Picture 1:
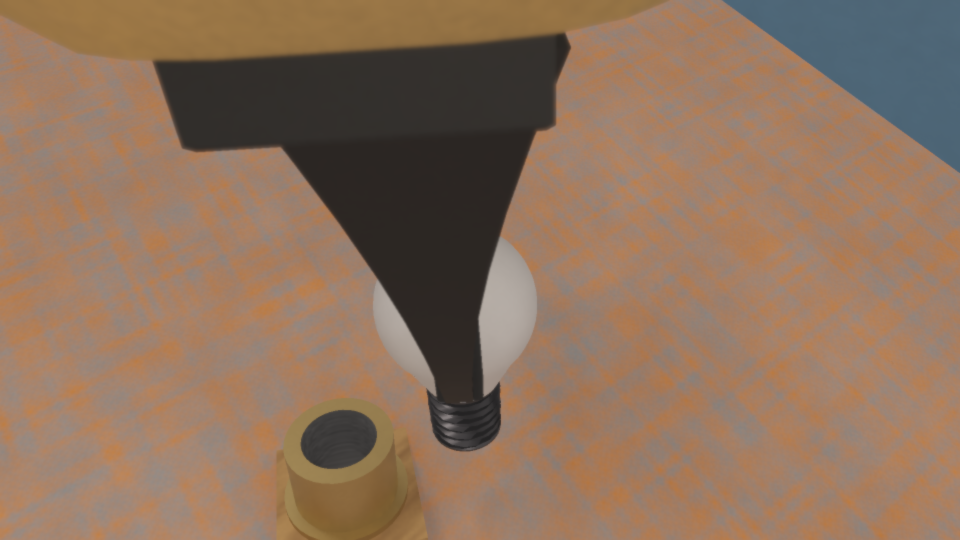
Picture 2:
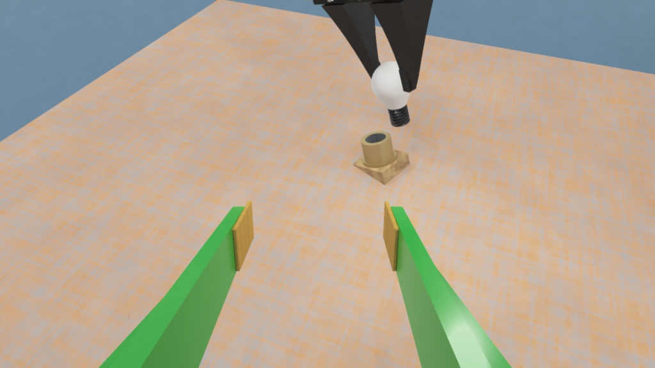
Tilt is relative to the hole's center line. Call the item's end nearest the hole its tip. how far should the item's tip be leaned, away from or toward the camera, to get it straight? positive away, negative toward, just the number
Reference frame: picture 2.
-2.3°

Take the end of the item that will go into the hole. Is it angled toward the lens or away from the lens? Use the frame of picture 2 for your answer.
Away from the lens

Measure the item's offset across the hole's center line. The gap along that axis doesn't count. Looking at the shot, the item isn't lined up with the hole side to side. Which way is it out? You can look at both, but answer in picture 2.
Right

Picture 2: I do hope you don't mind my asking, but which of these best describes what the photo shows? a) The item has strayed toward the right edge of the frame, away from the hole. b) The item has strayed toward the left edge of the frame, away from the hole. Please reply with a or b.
a

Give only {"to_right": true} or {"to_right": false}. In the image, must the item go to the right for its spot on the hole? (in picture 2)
{"to_right": false}

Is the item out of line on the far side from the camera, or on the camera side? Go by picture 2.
On the far side from the camera, 15.9 mm.

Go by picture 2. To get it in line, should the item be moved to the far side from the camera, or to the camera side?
To the camera side, 15.9 mm.

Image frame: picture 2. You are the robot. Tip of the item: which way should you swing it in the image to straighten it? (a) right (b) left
b
